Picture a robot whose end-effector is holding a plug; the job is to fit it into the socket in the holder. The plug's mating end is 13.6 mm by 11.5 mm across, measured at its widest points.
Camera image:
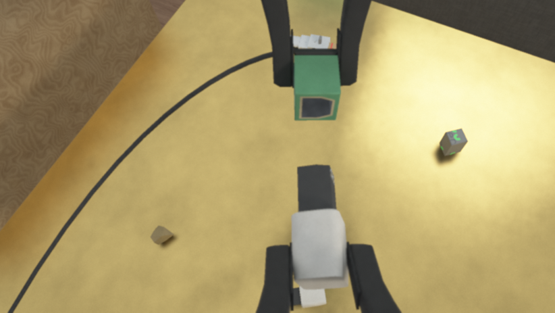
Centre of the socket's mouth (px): [316, 107]
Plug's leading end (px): [316, 172]
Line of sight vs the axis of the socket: 56 degrees
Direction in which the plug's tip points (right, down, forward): [-0.02, -0.86, 0.51]
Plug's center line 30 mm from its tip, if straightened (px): [320, 254]
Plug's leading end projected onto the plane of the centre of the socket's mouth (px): [313, 109]
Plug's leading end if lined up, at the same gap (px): [320, 170]
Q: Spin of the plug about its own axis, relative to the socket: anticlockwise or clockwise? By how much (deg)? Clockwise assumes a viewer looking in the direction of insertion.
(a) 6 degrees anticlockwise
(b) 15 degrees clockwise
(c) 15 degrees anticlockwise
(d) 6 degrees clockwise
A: c
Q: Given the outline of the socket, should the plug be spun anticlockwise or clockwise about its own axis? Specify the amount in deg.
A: Clockwise, 15 degrees
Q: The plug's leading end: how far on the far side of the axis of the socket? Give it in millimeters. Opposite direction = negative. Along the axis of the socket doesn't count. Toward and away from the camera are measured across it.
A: 1.0
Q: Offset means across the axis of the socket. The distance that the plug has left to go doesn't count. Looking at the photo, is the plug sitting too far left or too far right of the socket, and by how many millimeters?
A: Too far left, 1.3 mm
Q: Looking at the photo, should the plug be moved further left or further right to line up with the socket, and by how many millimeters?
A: Further right, 1.3 mm
